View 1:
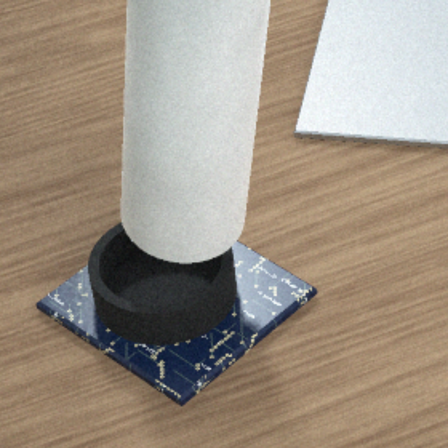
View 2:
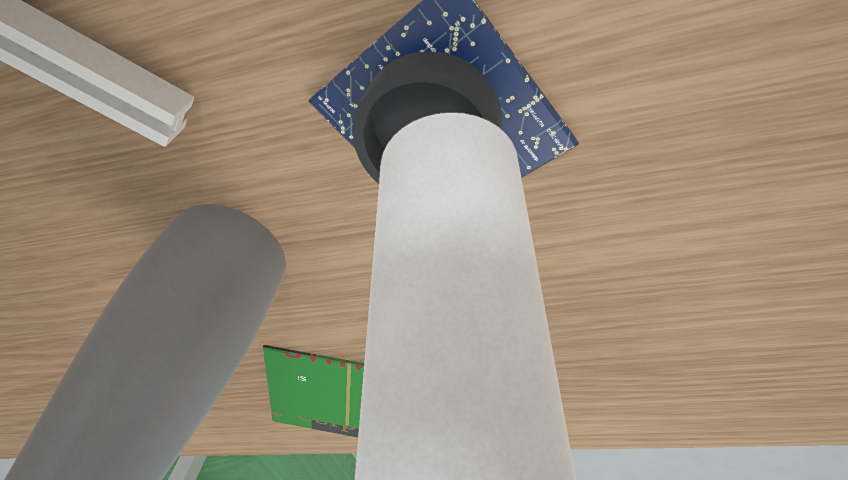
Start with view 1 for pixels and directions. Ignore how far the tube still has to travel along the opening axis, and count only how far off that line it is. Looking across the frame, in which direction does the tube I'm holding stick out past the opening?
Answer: To the right.
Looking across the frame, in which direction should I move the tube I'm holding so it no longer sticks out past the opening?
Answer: To the left.
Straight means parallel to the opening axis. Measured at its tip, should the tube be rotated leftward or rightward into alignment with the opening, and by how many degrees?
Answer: Rightward, 8°
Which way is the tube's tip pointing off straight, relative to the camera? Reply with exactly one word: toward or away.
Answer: away
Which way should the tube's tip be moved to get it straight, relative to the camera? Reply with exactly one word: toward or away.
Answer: toward
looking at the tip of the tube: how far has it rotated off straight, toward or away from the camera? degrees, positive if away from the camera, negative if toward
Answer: +8°
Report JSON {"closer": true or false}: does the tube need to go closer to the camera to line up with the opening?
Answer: {"closer": true}
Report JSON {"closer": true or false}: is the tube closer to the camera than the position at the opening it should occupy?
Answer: {"closer": false}
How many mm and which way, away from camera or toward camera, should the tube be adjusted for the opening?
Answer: 1 mm toward the camera.
